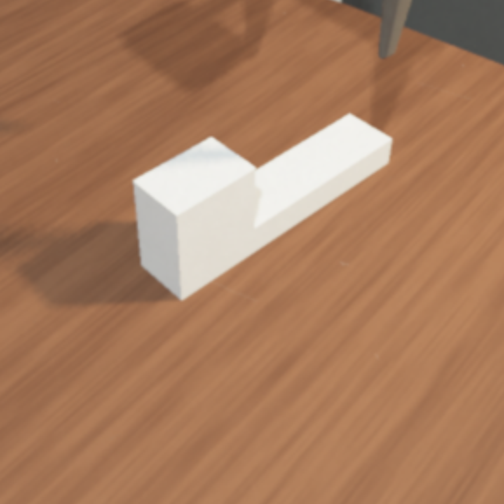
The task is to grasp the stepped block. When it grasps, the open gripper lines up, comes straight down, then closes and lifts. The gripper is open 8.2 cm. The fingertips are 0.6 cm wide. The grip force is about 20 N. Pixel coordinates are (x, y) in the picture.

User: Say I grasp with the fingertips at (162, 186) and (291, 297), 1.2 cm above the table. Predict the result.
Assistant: It's held firmly, and lifts cleanly.
